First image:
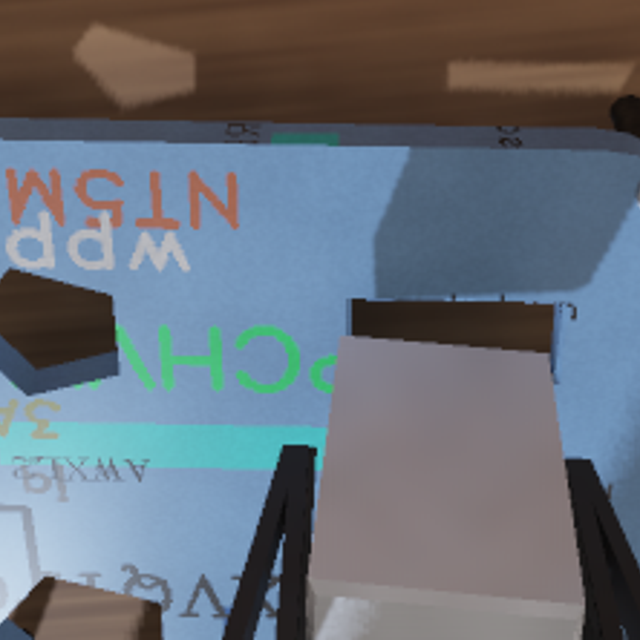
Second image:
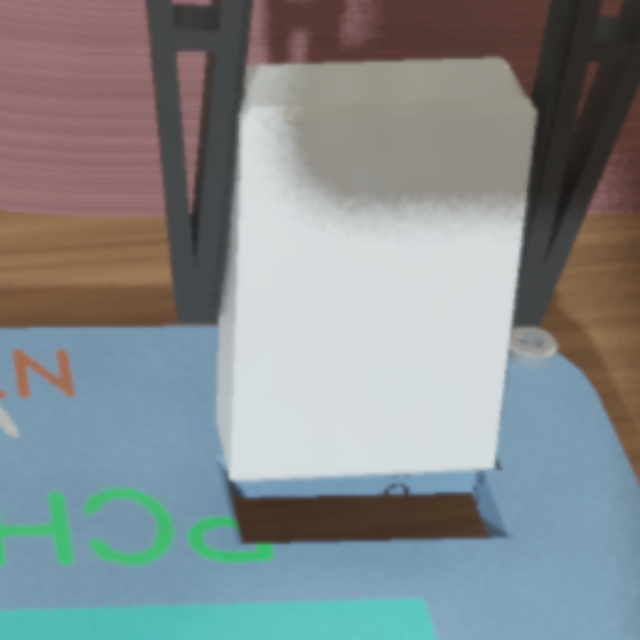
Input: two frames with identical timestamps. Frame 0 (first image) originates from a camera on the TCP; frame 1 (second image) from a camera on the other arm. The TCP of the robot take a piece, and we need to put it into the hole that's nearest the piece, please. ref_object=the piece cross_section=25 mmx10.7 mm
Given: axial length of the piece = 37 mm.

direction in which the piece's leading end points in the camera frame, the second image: [-0.01, 0.81, 0.59]
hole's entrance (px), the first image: x=455, y=341
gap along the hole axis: 6 mm
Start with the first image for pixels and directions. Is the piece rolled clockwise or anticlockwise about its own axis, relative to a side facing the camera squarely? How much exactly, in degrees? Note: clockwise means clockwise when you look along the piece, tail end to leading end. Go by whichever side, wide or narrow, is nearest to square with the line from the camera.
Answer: 4.6° clockwise
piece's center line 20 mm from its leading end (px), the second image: x=366, y=262
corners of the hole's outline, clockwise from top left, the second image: x=223, y=460, x=480, y=455, x=510, y=533, x=243, y=540
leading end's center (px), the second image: x=352, y=451
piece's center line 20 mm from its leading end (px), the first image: x=440, y=501
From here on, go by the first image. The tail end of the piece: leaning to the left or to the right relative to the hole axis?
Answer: left
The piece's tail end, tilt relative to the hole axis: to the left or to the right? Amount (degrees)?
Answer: 2.5° left
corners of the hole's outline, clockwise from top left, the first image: x=351, y=302, x=563, y=306, x=555, y=380, x=350, y=376
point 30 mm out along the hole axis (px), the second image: x=414, y=234
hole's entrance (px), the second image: x=365, y=496
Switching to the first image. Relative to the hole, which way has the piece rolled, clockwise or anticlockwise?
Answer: clockwise
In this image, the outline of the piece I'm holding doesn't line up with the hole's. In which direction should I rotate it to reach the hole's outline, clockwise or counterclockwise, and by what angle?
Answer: Counterclockwise, 2.1°.
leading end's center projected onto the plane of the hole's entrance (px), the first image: x=437, y=342
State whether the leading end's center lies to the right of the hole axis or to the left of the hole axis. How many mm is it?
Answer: 2 mm left
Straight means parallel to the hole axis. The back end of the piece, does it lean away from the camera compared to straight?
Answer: No
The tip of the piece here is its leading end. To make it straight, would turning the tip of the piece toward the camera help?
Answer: Yes
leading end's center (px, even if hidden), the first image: x=440, y=376
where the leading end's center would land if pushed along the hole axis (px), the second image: x=343, y=498
